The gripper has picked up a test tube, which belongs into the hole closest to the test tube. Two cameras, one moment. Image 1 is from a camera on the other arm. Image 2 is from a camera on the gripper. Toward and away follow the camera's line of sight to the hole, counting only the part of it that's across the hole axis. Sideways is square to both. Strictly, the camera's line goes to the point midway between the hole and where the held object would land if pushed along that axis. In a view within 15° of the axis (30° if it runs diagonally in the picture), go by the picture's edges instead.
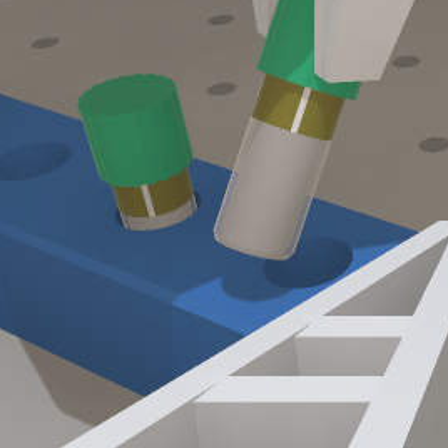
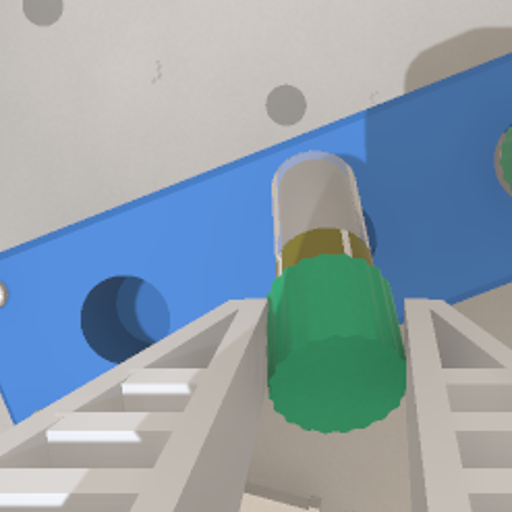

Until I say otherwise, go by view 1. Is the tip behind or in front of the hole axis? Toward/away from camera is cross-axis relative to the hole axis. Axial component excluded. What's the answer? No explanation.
in front
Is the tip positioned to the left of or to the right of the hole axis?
left
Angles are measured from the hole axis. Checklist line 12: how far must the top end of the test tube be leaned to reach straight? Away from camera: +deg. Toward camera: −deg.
-20.0°
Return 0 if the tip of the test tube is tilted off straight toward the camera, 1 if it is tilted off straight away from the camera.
0
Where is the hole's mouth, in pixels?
(308, 261)
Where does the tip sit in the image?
(252, 247)
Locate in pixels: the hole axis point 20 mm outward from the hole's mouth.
(285, 149)
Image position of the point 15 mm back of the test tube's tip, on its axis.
(284, 149)
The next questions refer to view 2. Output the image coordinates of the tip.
(313, 183)
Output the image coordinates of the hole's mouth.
(330, 240)
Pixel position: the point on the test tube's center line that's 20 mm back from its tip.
(325, 275)
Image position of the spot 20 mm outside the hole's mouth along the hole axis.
(321, 250)
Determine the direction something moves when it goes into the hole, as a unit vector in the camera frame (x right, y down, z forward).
[0.00, -0.08, 1.00]
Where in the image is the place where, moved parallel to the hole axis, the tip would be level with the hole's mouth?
(317, 184)
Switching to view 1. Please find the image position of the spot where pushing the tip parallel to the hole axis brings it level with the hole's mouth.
(261, 289)
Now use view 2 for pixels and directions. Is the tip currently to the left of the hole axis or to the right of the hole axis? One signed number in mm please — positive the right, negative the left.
-2
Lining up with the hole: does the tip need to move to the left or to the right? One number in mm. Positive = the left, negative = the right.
-2
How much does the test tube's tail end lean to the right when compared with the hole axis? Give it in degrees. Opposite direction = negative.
+7.7
